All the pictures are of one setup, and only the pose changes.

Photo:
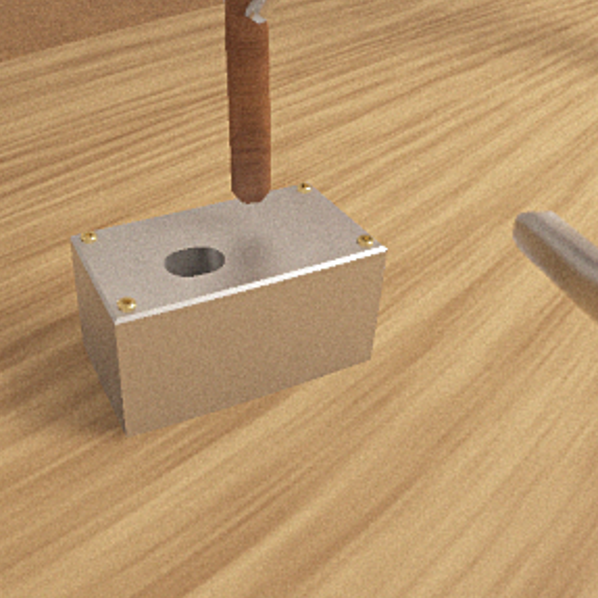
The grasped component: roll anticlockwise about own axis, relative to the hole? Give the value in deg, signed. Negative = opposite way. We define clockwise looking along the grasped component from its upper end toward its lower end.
-19
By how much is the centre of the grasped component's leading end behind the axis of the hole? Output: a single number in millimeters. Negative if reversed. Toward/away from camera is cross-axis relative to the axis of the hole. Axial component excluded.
23.8

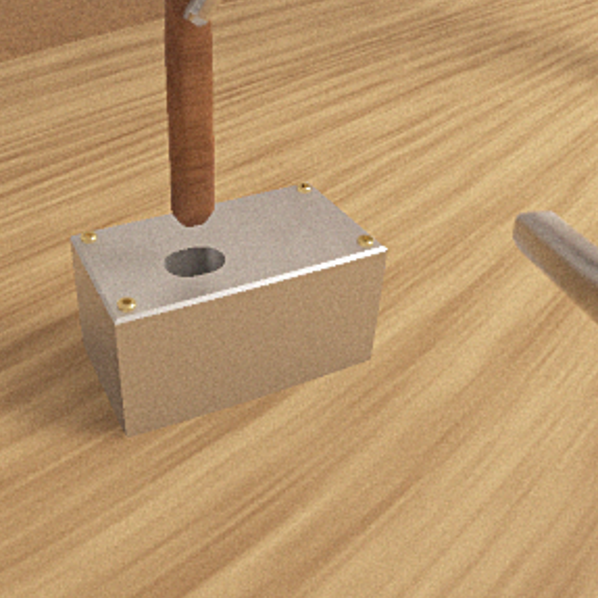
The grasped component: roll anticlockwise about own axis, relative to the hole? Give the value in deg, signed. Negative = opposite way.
0
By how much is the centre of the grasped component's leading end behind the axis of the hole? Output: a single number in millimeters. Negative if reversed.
0.0

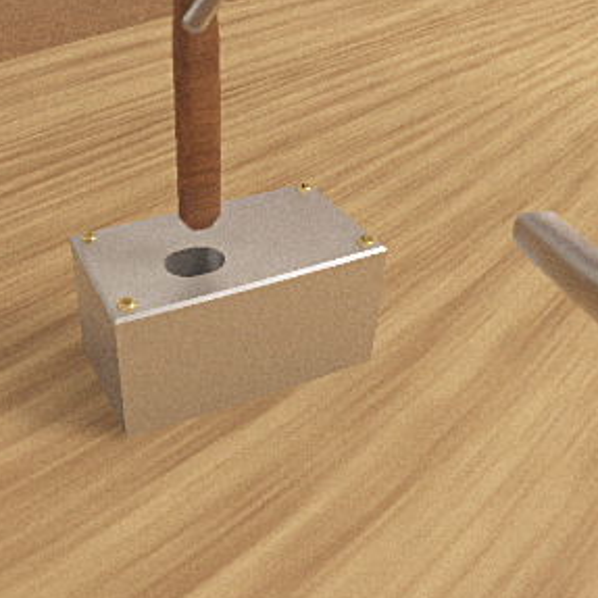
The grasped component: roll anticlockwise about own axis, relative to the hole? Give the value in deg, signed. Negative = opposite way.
0
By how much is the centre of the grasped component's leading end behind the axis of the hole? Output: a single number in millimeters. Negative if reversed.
1.0

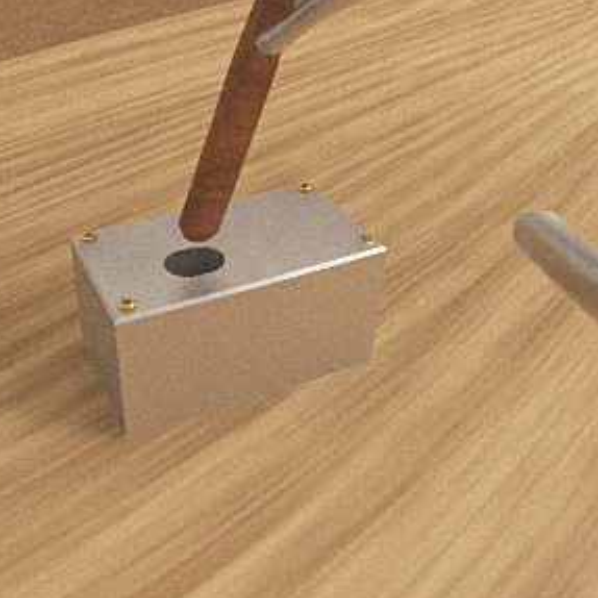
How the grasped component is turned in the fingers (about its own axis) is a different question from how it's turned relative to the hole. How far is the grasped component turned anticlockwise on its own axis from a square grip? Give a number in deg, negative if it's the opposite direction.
22
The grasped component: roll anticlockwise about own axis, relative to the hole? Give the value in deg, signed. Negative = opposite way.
3
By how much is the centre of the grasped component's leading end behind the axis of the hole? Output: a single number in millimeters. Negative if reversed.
-1.5

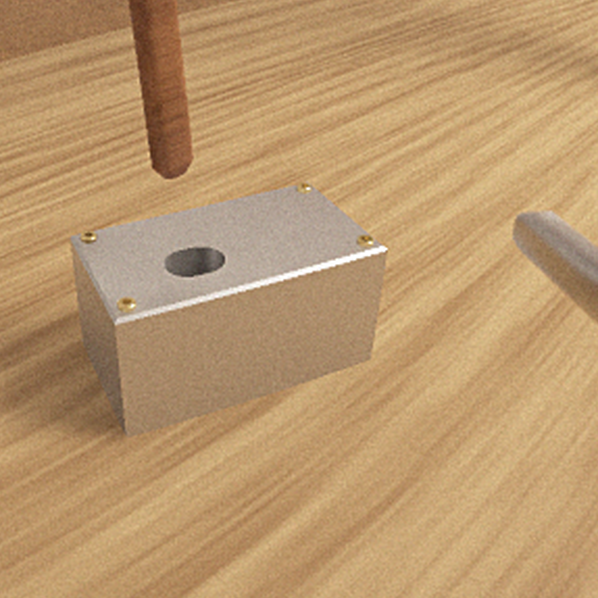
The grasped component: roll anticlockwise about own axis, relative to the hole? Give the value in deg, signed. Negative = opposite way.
11
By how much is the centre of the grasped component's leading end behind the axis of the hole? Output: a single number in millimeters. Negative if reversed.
6.9

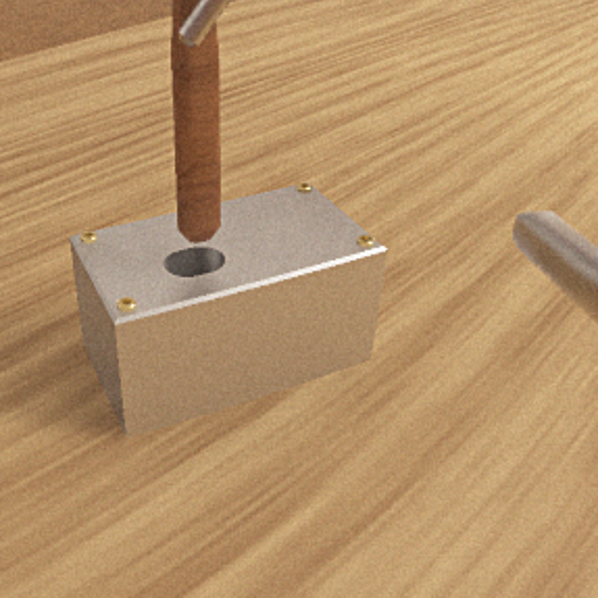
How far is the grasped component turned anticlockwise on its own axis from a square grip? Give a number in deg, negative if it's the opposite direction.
28
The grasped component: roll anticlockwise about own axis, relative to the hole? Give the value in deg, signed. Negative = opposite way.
0
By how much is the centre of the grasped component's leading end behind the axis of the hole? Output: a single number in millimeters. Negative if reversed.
-1.8

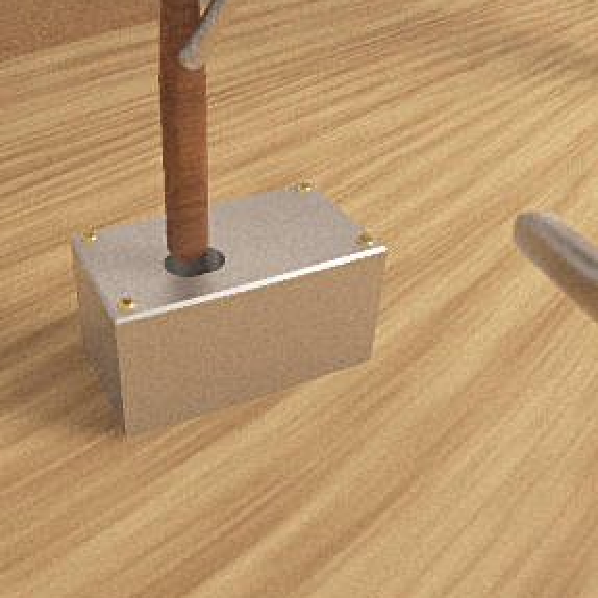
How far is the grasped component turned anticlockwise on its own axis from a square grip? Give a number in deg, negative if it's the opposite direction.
0
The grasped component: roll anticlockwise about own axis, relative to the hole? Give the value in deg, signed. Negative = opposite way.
0
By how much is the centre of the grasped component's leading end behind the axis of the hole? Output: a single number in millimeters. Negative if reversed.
-0.8

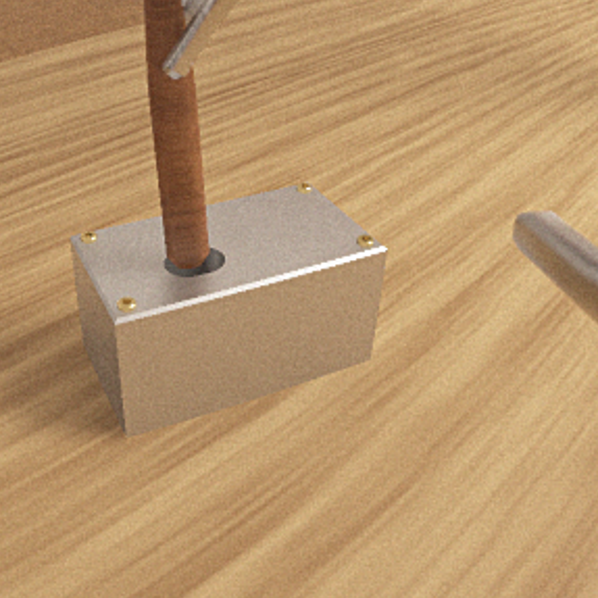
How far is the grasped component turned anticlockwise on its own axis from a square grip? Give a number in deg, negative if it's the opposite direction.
-11
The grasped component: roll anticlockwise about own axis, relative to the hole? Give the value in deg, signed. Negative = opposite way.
-18
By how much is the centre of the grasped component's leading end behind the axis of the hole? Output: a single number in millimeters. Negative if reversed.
-1.9
